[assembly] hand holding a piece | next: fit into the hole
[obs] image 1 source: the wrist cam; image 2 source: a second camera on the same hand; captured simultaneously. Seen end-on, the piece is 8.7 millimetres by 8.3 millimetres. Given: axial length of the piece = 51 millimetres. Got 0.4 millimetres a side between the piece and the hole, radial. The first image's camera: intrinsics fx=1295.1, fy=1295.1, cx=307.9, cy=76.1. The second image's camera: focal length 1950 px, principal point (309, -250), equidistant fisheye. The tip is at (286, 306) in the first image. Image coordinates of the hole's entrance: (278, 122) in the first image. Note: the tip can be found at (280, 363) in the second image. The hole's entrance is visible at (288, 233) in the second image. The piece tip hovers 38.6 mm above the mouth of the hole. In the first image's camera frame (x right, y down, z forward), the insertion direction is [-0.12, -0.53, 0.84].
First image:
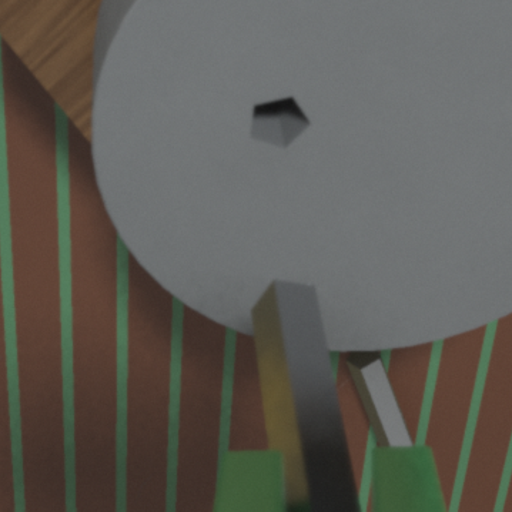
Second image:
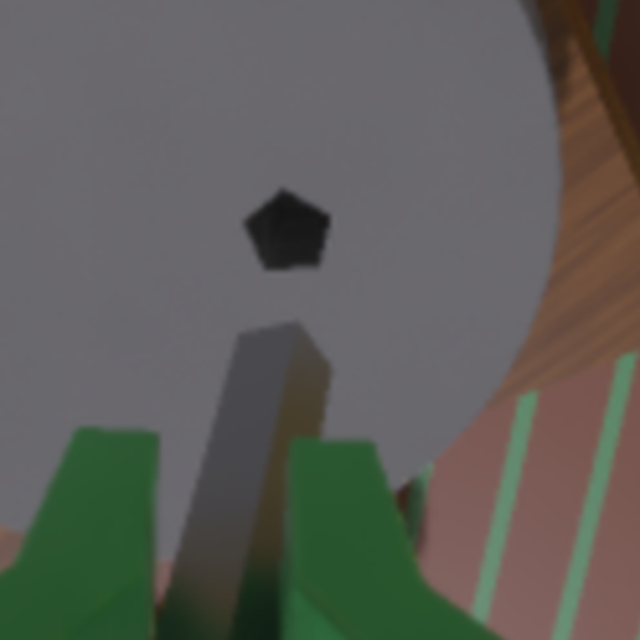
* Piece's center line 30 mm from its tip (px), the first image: (316, 479)
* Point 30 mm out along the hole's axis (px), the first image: (302, 250)
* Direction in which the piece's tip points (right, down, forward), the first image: [-0.12, -0.46, 0.88]
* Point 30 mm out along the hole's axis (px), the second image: (255, 339)
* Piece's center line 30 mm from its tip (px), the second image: (236, 552)
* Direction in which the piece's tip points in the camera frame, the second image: [0.09, -0.17, 0.98]
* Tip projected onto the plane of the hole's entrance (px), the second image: (318, 221)
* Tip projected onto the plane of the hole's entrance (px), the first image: (258, 132)
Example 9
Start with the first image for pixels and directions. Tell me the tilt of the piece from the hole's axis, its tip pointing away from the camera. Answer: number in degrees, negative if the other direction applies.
4.9
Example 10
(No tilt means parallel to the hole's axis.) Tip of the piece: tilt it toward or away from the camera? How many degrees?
Toward, 4.9°
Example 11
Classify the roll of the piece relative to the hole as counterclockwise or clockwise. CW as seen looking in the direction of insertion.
Clockwise
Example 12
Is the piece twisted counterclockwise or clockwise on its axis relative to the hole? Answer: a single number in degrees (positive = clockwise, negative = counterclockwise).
27.0
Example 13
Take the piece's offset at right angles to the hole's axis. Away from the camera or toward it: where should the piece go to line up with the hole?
Toward it
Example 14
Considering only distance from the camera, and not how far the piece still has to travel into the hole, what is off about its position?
It is too far from the camera
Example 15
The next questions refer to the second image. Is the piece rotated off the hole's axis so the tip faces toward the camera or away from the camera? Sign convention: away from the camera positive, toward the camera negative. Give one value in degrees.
-4.8
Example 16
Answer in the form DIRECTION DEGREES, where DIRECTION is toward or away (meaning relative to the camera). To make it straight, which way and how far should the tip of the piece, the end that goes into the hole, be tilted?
away 4.8
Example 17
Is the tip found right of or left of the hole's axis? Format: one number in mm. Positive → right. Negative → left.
2.7
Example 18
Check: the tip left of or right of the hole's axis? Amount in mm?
Right, 2.7 mm
